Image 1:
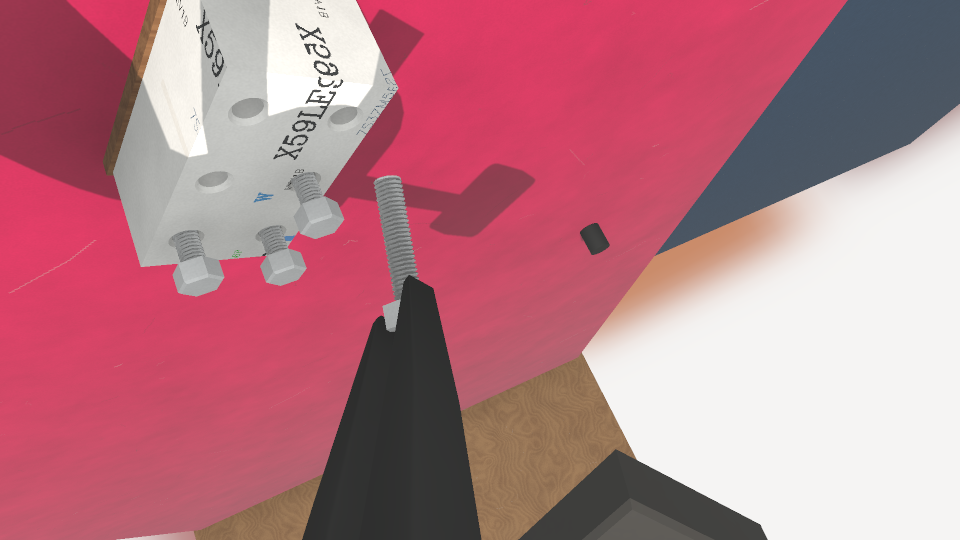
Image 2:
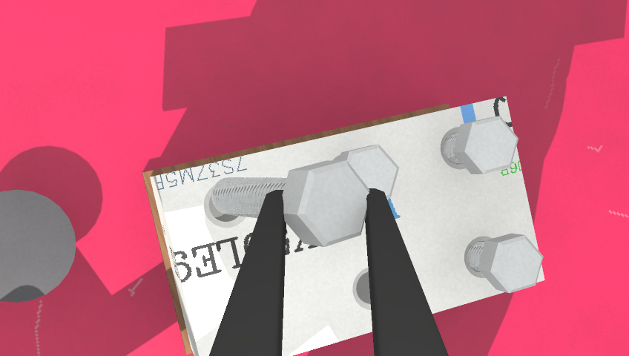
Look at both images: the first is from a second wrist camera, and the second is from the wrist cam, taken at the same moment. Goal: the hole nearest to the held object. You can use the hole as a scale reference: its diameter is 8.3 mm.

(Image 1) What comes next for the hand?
Tilt the held object's tail end 14° right and 9° to the near side, pivoting on its tip. Move the held object 3.8 mm left. Then push it straight in.
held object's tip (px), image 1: (387, 179)
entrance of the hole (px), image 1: (345, 119)
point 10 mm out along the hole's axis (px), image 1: (357, 146)
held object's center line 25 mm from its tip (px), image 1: (402, 265)
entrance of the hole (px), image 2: (226, 204)
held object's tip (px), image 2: (228, 195)
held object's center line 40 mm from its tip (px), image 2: (329, 202)
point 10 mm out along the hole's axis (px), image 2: (232, 206)
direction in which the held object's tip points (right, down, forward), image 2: [-0.51, -0.02, 0.86]
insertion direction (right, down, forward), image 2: [-0.25, 0.00, 0.97]
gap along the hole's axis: 23.3 mm
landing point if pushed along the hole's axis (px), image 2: (214, 194)
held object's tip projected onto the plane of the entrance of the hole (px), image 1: (357, 114)
